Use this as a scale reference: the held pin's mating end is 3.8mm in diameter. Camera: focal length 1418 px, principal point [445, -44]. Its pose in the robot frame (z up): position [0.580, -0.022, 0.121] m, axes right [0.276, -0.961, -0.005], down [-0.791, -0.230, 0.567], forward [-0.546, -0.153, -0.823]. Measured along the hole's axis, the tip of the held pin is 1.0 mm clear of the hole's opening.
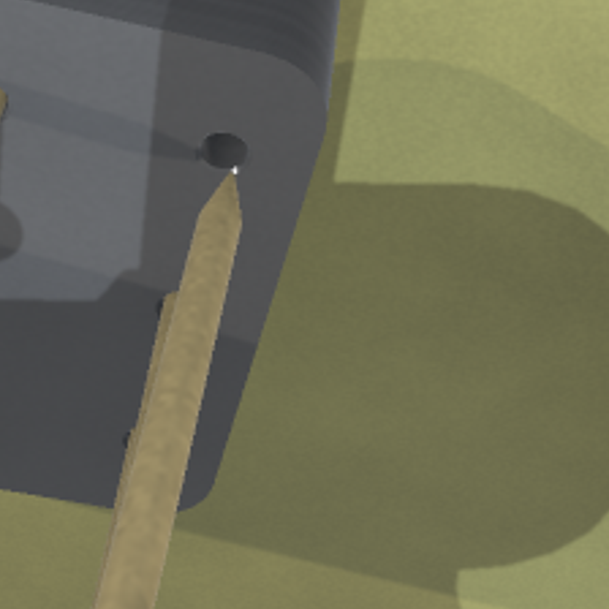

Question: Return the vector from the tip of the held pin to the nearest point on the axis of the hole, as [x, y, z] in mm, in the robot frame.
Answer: [1.3, 1.1, 0.0]

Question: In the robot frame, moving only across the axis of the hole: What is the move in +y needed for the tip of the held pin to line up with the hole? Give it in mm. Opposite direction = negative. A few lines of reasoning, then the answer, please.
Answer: Move right ≈ -1.0 mm, along [0.05, -1.00, 0.00]
Move away from the camera ≈ -1.4 mm, along [-1.00, -0.05, 0.00]
y: -1.0 × -1.0 + -1.4 × -0.05 = 1.1 mm
So: +1.1

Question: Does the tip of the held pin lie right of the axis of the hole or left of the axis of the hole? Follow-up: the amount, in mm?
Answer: 1.0 mm right

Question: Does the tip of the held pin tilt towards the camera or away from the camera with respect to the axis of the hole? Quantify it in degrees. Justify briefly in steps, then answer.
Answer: If it were straight, the held pin would be seen about 44° from end-on
It's seen about 45° from end-on
Its rear end leans 45 - 44 = 1° away from the camera, so its tip points towards the camera
So: 1 degree towards

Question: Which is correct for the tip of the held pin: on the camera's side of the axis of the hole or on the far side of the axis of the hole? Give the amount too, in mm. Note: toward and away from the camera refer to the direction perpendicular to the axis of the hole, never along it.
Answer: 1.4 mm to the far side

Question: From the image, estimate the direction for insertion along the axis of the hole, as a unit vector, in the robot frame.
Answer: [0.00, 0.00, -1.00]

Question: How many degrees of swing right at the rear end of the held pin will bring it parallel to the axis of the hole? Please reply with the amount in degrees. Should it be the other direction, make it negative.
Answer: +2

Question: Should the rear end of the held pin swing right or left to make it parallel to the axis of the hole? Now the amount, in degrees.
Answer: 2 degrees right

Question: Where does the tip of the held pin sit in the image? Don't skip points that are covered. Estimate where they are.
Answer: [231, 174]

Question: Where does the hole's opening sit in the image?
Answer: [223, 153]

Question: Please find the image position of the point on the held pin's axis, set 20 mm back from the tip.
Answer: [187, 353]

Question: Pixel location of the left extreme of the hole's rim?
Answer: [199, 149]

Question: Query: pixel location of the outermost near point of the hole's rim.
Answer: [226, 135]

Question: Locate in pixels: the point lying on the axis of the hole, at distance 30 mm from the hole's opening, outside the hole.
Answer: [167, 438]

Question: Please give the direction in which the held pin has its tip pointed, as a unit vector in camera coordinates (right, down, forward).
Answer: [0.05, -0.57, 0.82]

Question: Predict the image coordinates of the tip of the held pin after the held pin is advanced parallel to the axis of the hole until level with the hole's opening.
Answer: [232, 166]

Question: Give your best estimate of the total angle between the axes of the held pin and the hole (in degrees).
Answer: 2
